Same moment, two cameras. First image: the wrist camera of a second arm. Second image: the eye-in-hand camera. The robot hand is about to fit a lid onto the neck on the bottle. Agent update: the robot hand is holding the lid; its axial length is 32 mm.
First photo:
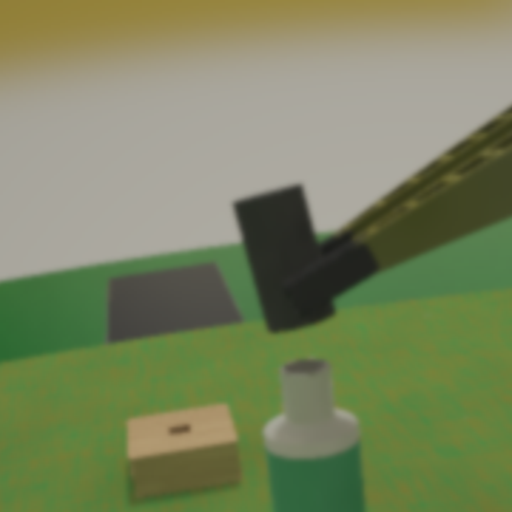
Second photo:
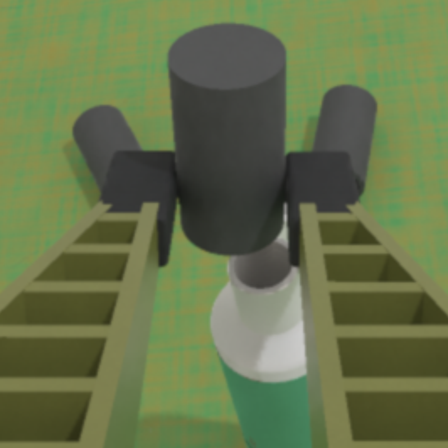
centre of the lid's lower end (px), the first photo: (302, 322)
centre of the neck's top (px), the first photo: (305, 366)
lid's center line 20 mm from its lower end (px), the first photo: (280, 240)
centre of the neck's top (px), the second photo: (263, 263)
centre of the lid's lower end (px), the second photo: (232, 220)
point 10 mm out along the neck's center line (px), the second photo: (255, 227)
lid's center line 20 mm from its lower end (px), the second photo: (229, 121)
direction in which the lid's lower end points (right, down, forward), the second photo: [0.00, 0.76, 0.65]
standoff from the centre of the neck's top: 12.2 mm
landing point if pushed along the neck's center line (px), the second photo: (243, 264)
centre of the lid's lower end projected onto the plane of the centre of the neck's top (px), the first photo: (306, 370)
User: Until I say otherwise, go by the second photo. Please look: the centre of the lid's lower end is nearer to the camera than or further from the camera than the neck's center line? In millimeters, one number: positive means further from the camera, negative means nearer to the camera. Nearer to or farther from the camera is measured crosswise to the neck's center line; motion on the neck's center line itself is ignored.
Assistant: 0.8
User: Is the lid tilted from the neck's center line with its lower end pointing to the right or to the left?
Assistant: left
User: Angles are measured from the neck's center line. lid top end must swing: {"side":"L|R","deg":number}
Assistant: {"side":"L","deg":9}
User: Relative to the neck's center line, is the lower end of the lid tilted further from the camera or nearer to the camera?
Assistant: nearer
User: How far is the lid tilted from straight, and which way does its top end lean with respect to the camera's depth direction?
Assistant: 8 degrees, top end away from the camera
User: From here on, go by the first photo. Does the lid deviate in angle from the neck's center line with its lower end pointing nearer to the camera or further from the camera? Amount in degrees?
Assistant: 6° nearer
